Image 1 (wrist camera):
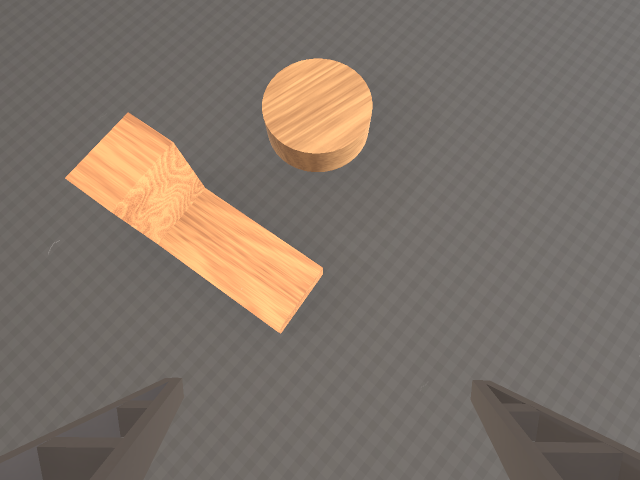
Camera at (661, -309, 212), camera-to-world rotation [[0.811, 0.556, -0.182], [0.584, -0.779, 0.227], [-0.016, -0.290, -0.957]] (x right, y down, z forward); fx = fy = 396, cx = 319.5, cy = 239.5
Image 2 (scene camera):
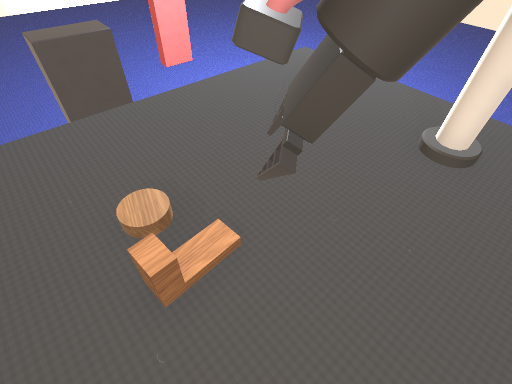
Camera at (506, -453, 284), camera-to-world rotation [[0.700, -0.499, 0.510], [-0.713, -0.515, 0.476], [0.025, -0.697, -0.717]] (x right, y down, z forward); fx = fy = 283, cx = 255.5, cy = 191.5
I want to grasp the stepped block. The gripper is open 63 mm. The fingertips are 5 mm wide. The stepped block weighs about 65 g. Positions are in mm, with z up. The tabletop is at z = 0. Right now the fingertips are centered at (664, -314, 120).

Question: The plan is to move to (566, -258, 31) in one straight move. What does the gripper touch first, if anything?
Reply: The stepped block

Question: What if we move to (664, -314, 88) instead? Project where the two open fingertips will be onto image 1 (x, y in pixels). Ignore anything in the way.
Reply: (219, 380) and (434, 382)
